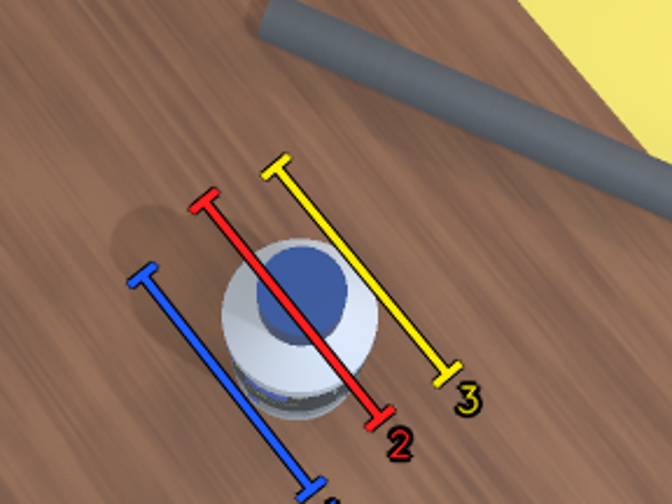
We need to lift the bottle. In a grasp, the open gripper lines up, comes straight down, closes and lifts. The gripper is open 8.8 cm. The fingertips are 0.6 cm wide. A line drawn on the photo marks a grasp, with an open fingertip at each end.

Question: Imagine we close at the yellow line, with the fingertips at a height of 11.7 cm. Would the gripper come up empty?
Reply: Yes.
